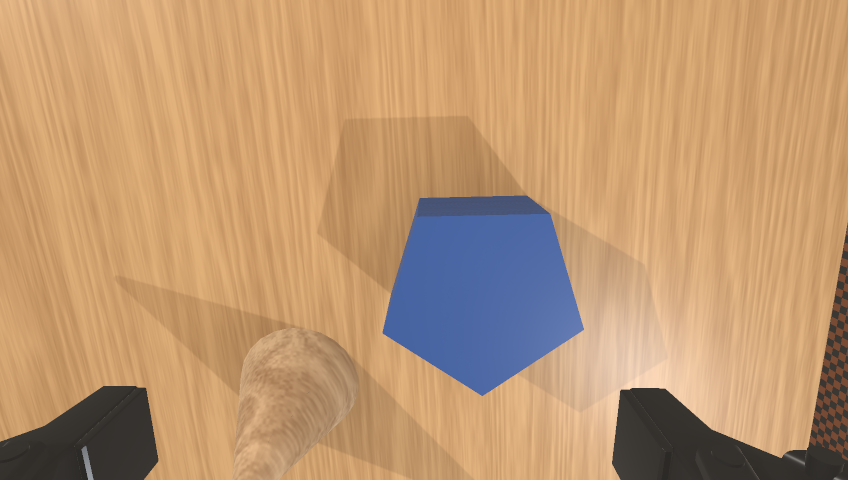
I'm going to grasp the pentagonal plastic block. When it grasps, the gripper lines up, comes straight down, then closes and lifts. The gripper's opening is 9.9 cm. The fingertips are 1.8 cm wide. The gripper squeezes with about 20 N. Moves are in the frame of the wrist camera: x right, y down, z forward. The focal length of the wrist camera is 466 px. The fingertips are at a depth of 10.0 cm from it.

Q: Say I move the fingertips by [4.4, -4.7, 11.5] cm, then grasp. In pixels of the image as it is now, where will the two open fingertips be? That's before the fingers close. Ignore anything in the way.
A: [392, 224] and [607, 224]

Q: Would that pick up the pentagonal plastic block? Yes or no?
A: Yes

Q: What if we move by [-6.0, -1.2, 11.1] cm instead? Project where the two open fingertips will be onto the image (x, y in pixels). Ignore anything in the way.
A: [162, 300] and [381, 300]

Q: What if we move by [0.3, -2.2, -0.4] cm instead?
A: [156, 327] and [634, 328]
